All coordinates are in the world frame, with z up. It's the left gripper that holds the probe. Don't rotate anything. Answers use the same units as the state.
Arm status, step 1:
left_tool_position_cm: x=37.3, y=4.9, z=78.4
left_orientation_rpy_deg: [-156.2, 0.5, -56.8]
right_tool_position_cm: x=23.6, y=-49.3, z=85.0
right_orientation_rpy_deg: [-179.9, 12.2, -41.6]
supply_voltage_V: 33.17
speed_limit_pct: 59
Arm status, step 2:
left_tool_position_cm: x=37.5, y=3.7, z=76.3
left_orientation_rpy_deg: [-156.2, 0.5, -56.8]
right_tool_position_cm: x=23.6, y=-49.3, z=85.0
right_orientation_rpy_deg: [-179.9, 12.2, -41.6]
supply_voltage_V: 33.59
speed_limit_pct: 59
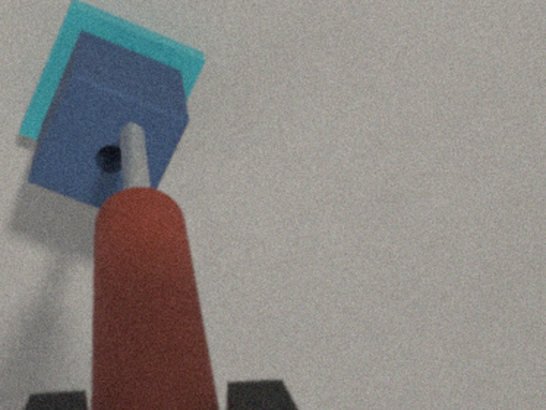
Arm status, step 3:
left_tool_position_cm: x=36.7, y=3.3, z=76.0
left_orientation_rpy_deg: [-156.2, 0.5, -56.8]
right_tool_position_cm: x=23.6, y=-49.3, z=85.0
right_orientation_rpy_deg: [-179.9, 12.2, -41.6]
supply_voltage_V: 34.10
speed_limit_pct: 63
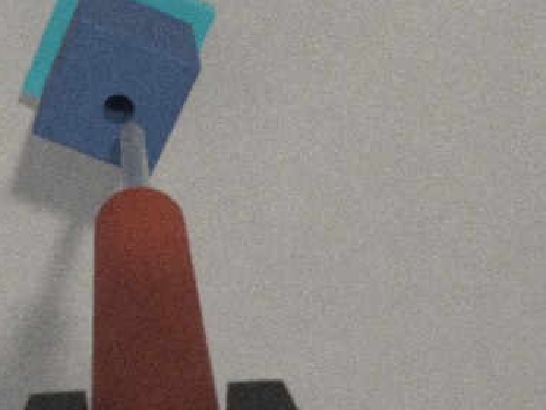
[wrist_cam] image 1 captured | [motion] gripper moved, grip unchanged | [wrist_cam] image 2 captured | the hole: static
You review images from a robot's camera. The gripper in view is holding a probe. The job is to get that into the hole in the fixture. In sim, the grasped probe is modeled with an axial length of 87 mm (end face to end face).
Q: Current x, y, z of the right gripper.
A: x=23.6, y=-49.3, z=85.0
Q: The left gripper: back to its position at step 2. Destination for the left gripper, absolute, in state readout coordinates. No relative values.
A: x=37.5, y=3.7, z=76.3
